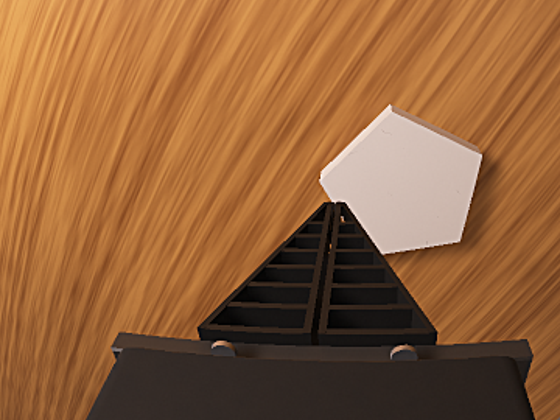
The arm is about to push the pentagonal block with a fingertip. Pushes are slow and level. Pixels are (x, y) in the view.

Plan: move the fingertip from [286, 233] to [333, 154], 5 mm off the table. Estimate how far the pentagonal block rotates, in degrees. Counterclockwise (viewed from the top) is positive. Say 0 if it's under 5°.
-20
